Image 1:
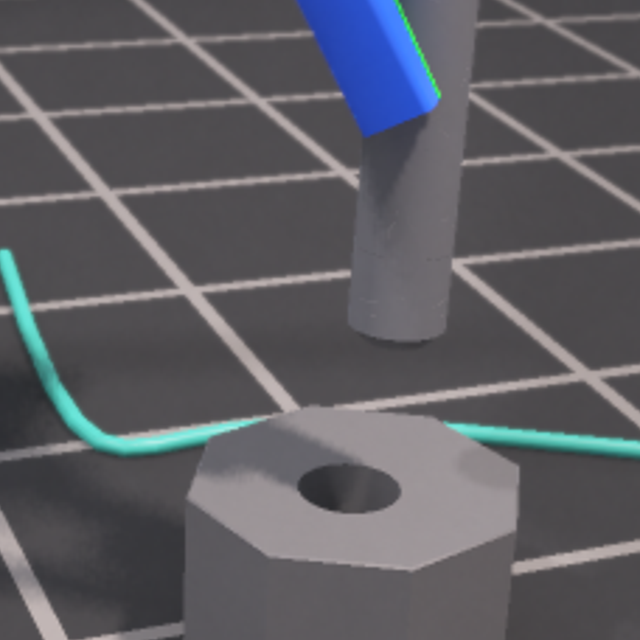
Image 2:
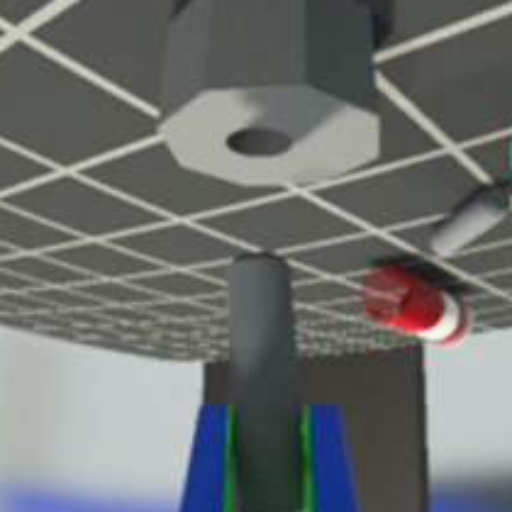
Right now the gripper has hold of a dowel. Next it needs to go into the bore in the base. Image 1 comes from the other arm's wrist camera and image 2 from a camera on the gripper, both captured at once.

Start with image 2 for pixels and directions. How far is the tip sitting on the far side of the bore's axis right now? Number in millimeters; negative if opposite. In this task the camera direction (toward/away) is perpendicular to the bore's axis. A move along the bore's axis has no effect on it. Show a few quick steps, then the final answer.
Image 2: tip at (258, 257), bore at (259, 143)
Image 1: tip at (395, 338), bore at (349, 488)
Let g be the gap along the axis, d the offset away from image 2's camera, and s the offset to the right in image 2
s ≈ 0.5 mm
In image 2 it looks 22.8 mm out along the axis: 0.9 g + 0.44 d = 22.8
In image 1 it looks 4.8 mm across the axis (right is positive): 0.97 d + 0.24 s = 4.8
Solving: g = 23.0 mm, d = 4.8 mm
=> 4.8

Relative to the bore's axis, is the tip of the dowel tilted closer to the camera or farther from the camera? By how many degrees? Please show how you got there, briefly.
If it were straight, the dowel would be seen about 74° from end-on
It's seen about 75° from end-on
Its rear end leans 75 - 74 = 1° farther from the camera, so its tip points closer to the camera
=> closer, 1°

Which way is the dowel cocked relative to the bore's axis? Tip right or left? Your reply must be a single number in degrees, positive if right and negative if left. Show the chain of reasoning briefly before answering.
Tip at (258, 257)
30 mm back along its center line: (266, 408)
If it were straight, that would be at (254, 408)
The difference has a component of 12.0 px right
At about 5.42 px/mm, that's 12.0 / 5.42 = 2.2 mm
Its rear end leans asin(2.2 / 30) = 4° that way, so its tip points left
=> -4
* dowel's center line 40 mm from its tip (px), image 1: (423, 34)
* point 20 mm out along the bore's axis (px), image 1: (357, 355)
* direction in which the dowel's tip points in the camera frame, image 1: [-0.08, 0.93, 0.37]
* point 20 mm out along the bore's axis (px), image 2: (256, 235)
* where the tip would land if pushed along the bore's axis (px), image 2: (260, 153)
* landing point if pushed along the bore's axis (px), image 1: (384, 492)
